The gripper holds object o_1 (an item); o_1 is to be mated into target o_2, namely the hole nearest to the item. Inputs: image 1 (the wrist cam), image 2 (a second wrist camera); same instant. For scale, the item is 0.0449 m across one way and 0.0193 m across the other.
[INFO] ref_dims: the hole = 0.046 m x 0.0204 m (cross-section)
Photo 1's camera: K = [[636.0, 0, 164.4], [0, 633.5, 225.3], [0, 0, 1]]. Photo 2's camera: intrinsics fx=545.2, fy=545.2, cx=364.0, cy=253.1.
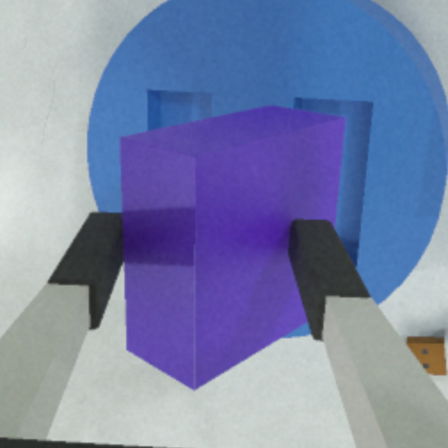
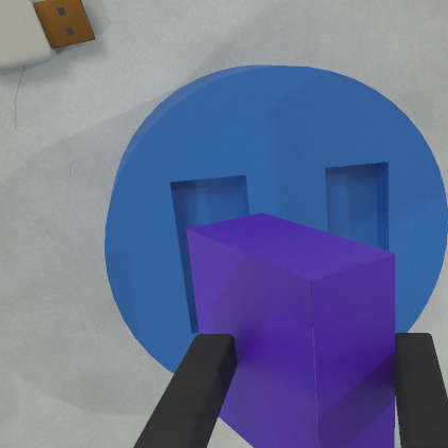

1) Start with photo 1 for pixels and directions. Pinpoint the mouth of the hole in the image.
[326, 184]

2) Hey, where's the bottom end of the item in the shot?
[299, 208]

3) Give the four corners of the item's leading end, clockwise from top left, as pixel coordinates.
[270, 104], [346, 117], [327, 310], [260, 283]

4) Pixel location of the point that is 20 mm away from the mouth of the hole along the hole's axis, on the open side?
[309, 204]

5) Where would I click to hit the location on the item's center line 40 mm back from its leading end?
[173, 259]

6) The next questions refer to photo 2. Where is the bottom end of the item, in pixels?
[235, 310]

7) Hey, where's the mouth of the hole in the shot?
[218, 256]

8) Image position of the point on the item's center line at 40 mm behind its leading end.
[343, 373]

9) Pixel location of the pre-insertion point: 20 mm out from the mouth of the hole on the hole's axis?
[227, 281]

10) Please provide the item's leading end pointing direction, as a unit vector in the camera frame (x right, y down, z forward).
[-0.68, -0.22, 0.70]

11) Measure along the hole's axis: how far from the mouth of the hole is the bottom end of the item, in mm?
32.5 mm

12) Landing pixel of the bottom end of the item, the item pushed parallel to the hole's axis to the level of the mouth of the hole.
[218, 265]

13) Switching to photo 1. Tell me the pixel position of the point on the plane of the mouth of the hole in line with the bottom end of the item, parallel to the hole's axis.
[327, 174]

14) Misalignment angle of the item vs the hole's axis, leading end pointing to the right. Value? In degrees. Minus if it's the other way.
22

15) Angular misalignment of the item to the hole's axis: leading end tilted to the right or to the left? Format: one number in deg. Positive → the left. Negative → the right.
-22

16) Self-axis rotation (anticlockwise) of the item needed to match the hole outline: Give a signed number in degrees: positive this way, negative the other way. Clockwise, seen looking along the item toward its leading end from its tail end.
1

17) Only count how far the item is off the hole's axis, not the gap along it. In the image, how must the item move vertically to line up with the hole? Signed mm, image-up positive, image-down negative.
-2.8 mm

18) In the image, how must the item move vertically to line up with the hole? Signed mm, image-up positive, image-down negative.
-2.8 mm
